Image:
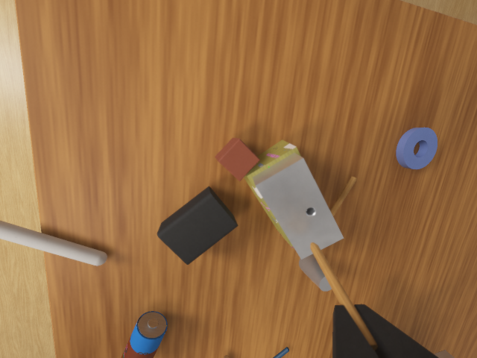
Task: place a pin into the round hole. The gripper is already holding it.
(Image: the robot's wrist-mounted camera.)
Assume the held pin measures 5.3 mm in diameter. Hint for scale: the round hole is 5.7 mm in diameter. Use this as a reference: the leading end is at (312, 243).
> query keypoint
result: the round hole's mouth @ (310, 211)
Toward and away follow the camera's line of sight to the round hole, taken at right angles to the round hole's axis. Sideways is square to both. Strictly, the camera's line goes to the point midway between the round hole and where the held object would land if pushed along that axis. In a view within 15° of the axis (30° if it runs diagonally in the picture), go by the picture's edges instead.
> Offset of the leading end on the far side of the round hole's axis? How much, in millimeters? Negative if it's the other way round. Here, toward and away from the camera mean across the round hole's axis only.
15.7
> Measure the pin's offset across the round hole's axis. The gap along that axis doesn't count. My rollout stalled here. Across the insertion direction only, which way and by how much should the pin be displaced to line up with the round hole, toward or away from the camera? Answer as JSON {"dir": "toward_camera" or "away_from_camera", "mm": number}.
{"dir": "toward_camera", "mm": 15.7}
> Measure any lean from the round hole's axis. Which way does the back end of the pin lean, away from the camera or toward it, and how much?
Away from the camera, 6.9 degrees.
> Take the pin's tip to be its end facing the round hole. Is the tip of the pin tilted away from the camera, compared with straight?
No
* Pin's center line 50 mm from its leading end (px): (360, 329)
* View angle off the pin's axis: 49.8°
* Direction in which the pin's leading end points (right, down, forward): [-0.07, -0.44, 0.90]
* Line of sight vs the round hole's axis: 35.7°
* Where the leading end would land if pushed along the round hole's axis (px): (307, 236)
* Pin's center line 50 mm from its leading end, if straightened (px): (360, 320)
